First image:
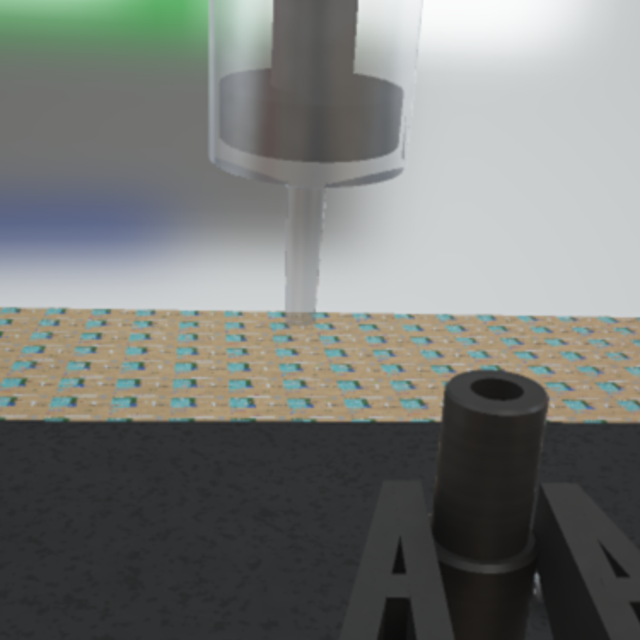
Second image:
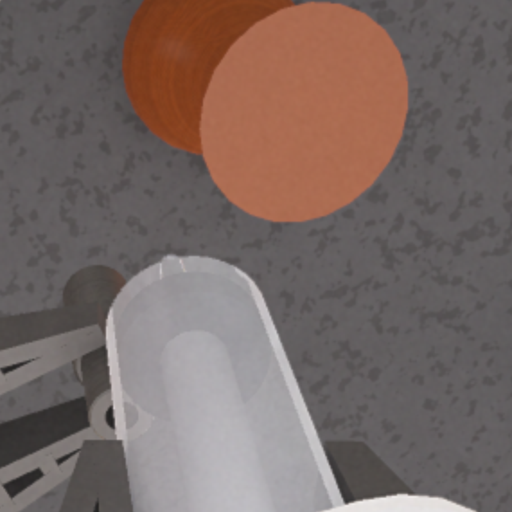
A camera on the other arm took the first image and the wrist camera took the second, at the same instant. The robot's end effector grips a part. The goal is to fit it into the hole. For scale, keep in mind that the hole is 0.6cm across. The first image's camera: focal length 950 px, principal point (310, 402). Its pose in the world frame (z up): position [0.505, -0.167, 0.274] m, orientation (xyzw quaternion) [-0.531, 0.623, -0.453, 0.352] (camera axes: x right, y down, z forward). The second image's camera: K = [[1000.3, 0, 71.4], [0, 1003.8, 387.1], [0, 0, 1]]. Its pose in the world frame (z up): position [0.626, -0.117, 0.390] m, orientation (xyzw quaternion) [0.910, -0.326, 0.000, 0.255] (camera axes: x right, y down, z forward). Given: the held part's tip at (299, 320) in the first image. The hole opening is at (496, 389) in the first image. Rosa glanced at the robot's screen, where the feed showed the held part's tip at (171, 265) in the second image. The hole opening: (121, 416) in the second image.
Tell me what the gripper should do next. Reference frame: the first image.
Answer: Tilt the part's back end 3 degrees further from the camera, pivoting on its leading end. Move the part 24.3 mm to the right and 16.8 mm nearer to the camera. Then slide it straight in.
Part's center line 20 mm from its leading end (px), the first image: (307, 168)
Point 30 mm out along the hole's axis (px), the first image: (531, 114)
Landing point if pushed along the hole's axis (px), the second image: (170, 265)
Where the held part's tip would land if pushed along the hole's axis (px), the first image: (299, 322)
